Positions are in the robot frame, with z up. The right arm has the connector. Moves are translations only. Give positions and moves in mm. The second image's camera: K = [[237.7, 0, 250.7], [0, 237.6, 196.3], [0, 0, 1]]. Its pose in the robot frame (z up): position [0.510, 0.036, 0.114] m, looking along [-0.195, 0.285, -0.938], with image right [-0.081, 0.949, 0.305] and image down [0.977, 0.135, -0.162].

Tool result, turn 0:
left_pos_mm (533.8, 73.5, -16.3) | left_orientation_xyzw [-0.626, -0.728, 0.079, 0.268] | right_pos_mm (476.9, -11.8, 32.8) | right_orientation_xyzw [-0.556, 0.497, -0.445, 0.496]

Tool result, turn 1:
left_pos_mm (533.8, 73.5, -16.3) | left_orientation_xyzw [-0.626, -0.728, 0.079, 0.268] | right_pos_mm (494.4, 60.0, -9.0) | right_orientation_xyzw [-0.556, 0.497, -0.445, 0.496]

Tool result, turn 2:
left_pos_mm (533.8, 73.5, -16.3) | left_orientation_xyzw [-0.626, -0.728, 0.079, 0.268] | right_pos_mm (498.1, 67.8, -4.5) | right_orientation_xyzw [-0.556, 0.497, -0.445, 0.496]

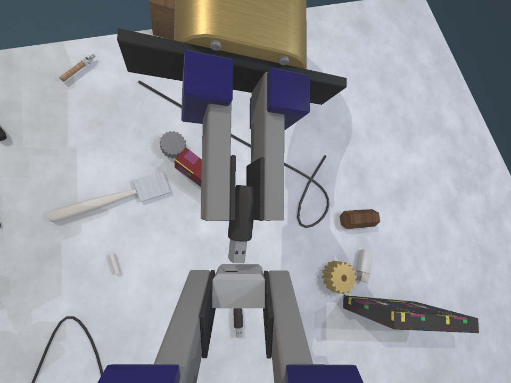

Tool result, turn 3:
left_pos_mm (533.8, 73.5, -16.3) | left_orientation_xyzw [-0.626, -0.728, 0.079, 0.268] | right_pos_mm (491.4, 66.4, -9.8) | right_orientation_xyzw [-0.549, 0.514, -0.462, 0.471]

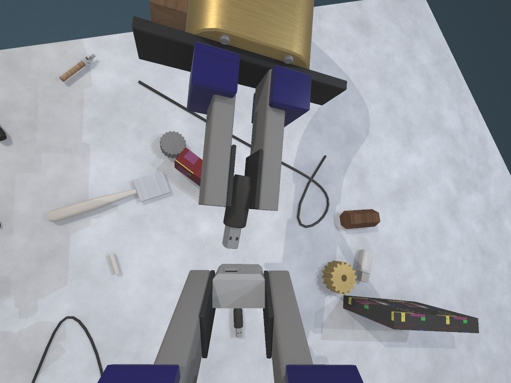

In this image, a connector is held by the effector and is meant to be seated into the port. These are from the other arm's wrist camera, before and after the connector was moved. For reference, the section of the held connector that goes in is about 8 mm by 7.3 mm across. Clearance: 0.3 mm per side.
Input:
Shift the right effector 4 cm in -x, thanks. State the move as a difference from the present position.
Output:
(-40.0, 0.0, 0.0)
